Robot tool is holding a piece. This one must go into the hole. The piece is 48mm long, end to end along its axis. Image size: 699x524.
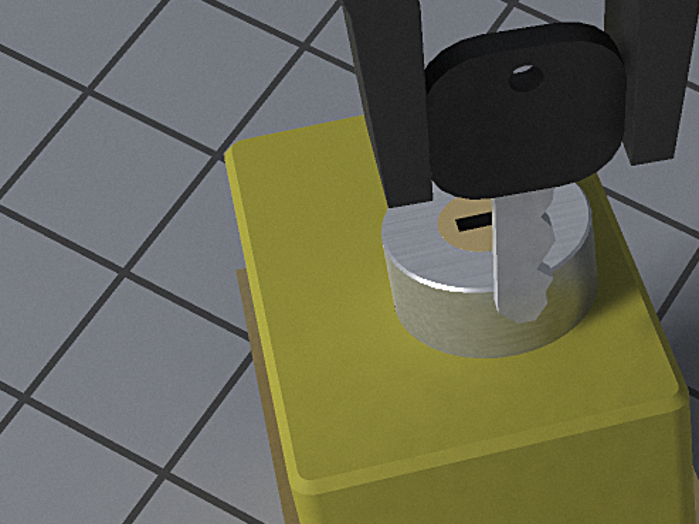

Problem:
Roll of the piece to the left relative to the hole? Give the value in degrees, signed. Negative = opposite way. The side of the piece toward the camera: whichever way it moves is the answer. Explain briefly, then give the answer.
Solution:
Across its leading end, its midline runs from (516, 317) to (533, 314)
Matched to the hole, that would run from (516, 317) to (533, 314)
So it's rolled about 0°
Final answer: 0
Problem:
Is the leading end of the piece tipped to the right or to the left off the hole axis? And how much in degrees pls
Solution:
4 degrees left
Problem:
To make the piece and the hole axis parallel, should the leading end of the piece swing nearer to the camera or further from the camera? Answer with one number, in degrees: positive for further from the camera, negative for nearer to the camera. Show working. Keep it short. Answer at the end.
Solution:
If it were straight, the piece would be seen about 48° from end-on
It's seen about 38° from end-on
Its back end leans 48 - 38 = 10° nearer to the camera, so its leading end points further from the camera
Final answer: -10
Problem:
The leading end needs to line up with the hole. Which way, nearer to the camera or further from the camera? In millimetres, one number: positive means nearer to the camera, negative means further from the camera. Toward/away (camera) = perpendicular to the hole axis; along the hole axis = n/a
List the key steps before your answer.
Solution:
Leading end at (524, 315), hole at (486, 219)
Gap along the axis ≈ 1.6 mm
Pushed straight in, it lands at (526, 324)
Its miss has a component of 109.0 px nearer to the camera
Scale that way ≈ 4.93 px/mm
Offset = 109.0 / 4.93 = 22.1 mm
Final answer: -22.1
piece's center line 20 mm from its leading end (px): (523, 212)
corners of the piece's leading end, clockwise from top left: (514, 310), (531, 307), (535, 320), (518, 323)
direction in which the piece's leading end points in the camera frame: [-0.04, 0.59, 0.81]
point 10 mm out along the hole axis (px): (478, 161)
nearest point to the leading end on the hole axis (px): (484, 210)
